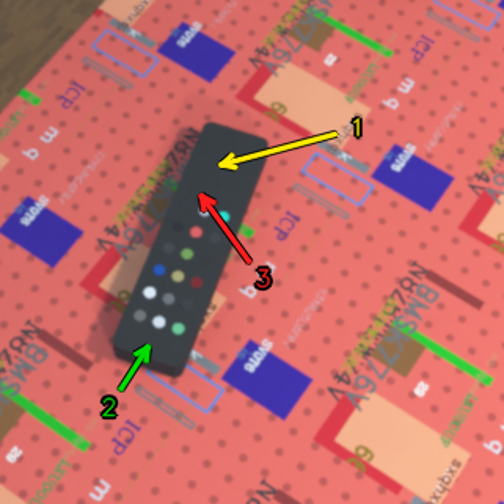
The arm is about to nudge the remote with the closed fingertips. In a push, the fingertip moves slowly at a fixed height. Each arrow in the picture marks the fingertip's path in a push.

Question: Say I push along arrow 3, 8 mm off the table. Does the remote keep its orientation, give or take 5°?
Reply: No
